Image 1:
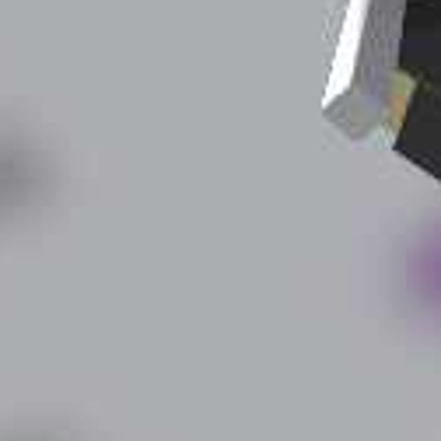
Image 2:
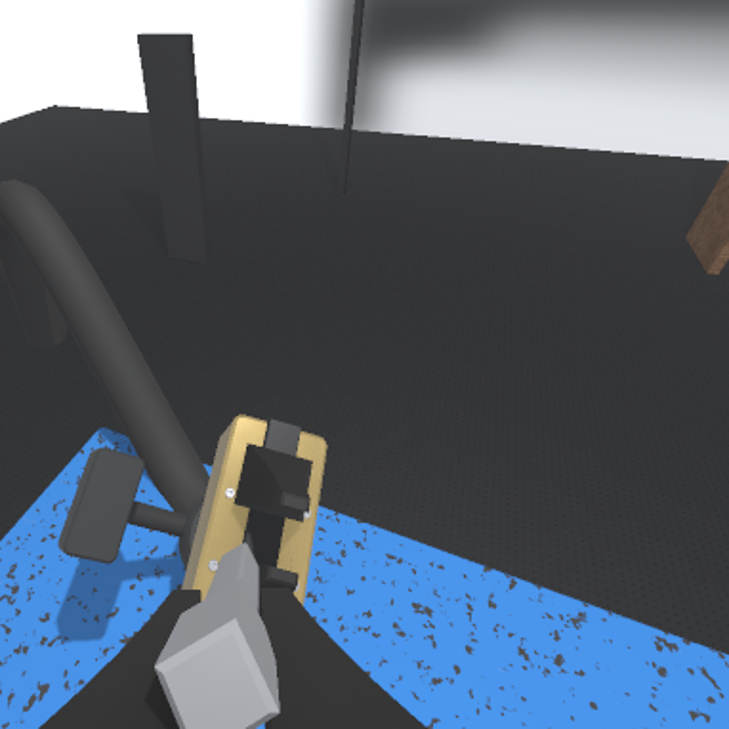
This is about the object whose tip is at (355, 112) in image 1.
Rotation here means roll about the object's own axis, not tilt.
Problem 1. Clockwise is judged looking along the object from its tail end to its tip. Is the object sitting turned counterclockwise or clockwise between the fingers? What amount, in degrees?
27° counterclockwise
